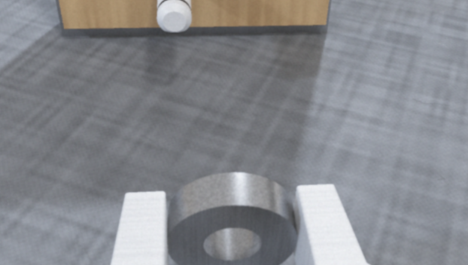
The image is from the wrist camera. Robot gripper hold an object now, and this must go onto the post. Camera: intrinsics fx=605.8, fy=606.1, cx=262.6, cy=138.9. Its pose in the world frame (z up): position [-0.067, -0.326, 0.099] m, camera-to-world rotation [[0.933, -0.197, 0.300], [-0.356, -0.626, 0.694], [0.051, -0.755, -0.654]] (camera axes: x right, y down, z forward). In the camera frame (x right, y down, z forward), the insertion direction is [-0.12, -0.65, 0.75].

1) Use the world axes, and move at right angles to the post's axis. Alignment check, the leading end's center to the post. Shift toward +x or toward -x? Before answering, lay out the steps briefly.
Move to the right ≈ -12.9 mm, along [0.97, -0.25, 0.03]
Move away from the viewer ≈ -1.1 mm, along [0.02, -0.01, -1.00]
x: -12.9 × 0.97 + -1.1 × 0.02 = -12.5 mm
Final answer: -x
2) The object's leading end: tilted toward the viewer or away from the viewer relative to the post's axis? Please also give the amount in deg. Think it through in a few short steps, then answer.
If it were straight, the object would be seen about 48° from end-on
It's seen about 54° from end-on
Its tail end leans 54 - 48 = 6° away from the viewer, so its leading end points toward the viewer
Final answer: toward, 6°
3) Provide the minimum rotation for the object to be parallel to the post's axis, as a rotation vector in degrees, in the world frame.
[-6, 1, 2]
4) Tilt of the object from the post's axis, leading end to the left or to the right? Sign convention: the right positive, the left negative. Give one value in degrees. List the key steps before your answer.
Leading end at [230, 211]
10 mm back along its center line: [232, 247]
If it were straight, that would be at [234, 244]
The difference has a component of 1.6 px to the left
At about 4.36 px/mm, that's 1.6 / 4.36 = 0.4 mm
Its tail end leans asin(0.4 / 10) = 2° that way, so its leading end points to the right
Final answer: +2
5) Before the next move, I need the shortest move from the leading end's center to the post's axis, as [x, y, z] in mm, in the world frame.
[-12.6, 3.2, 0.8]
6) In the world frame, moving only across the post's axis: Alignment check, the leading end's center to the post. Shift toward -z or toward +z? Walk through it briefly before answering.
Move to the right ≈ -12.9 mm, along [0.97, -0.25, 0.03]
Move away from the viewer ≈ -1.1 mm, along [0.02, -0.01, -1.00]
z: -12.9 × 0.03 + -1.1 × -1.0 = 0.7 mm
Final answer: +z
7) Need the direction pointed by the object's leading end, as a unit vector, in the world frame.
[0.28, 0.96, 0.10]
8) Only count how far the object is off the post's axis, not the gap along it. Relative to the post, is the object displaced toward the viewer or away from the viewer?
Away from the viewer
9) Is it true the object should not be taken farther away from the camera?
Yes
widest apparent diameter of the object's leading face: 125 px
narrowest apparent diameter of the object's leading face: 74 px
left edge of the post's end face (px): [162, 22]
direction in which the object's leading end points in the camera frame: [-0.08, -0.73, 0.68]
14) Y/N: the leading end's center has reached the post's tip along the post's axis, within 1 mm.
no
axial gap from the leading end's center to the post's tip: 88.9 mm
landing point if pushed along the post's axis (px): [211, 23]
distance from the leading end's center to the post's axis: 13.0 mm
